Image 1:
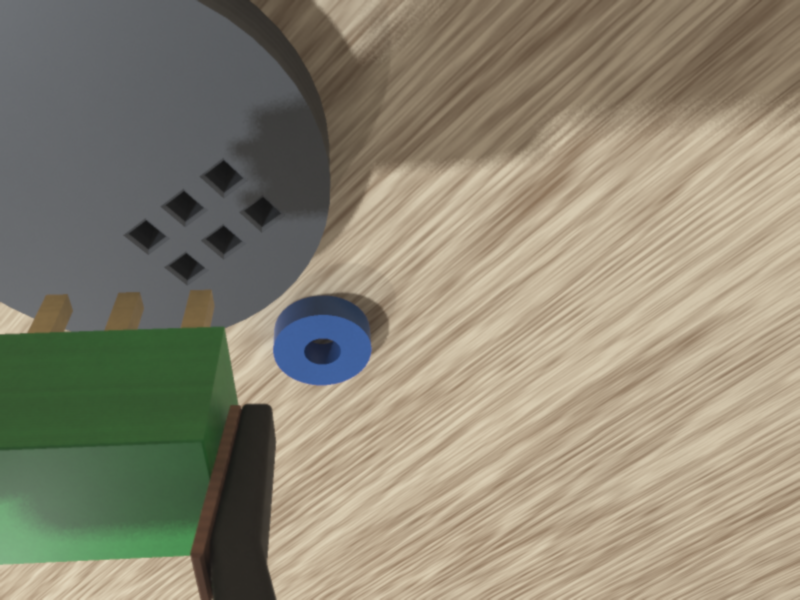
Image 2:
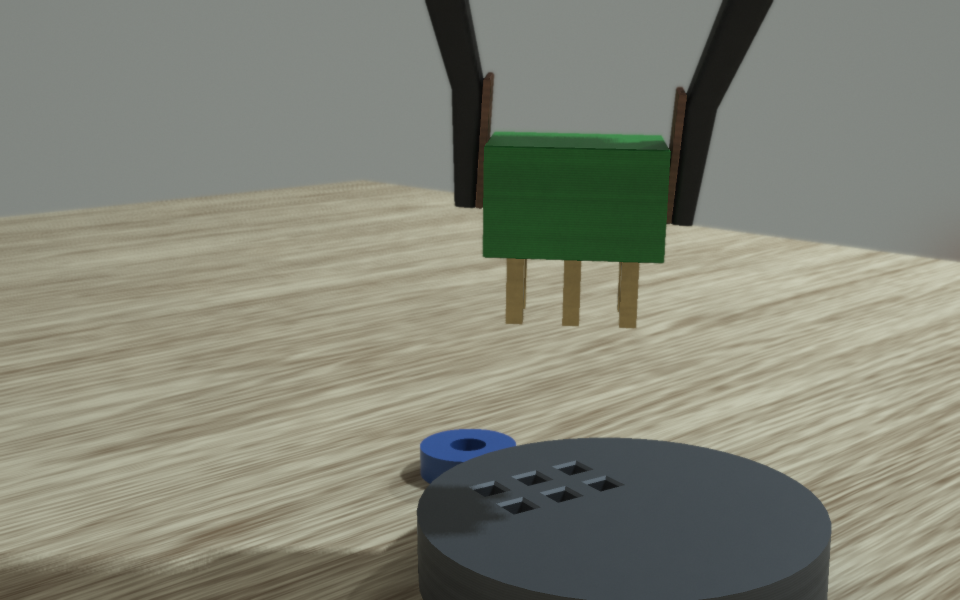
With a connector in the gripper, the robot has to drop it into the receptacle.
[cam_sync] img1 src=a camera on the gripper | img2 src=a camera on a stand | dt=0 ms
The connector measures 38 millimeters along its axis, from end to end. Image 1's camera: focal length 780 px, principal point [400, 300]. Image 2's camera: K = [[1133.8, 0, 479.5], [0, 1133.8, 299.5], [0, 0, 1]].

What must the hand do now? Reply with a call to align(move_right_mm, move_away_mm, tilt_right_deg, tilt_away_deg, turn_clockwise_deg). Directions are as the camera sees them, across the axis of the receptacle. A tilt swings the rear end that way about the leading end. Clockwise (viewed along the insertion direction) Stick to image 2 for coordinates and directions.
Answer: align(-5.3, 8.9, -2, 2, -37)
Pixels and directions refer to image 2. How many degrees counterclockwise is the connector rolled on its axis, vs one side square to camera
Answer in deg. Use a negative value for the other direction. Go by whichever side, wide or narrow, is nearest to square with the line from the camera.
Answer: -0.2
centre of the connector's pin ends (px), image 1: [138, 327]
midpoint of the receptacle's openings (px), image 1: [204, 225]
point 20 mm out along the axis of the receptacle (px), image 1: [194, 281]
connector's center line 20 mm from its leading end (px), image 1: [111, 410]
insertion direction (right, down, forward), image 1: [-0.08, -0.65, 0.76]
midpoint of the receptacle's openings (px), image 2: [546, 485]
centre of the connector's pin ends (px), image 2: [570, 316]
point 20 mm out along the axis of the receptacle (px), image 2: [546, 404]
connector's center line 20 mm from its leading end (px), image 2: [574, 226]
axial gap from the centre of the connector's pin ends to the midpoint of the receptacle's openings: 0.0431 m
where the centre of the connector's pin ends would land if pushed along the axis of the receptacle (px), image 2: [569, 501]
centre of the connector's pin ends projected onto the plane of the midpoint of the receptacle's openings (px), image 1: [172, 193]
